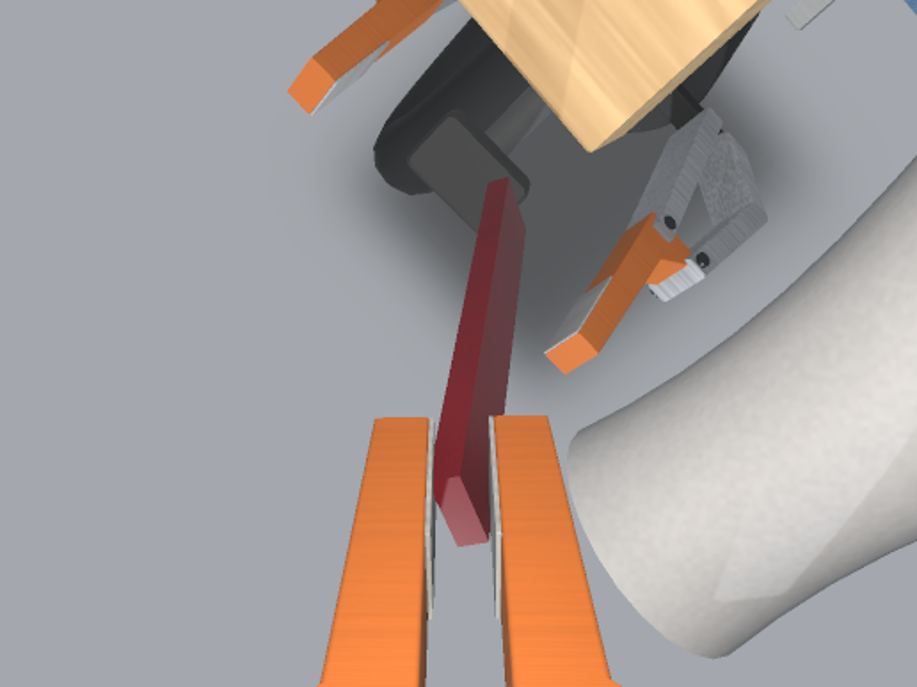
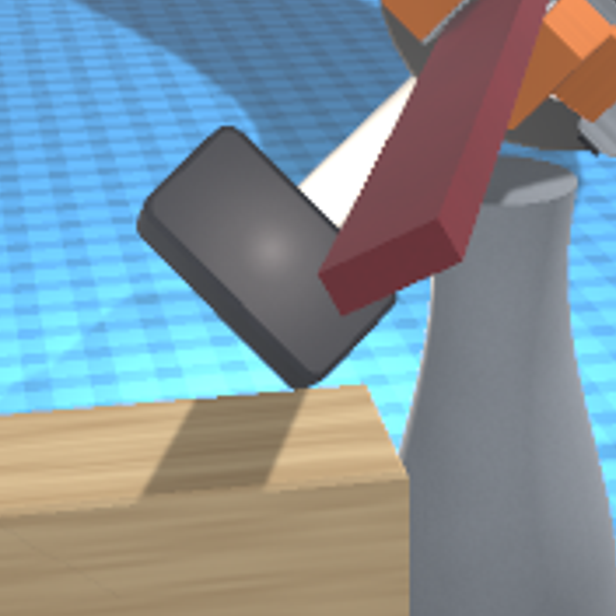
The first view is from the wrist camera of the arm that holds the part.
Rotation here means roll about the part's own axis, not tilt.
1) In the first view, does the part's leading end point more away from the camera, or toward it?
away
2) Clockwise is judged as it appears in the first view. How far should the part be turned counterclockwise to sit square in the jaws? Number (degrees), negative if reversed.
-18.2
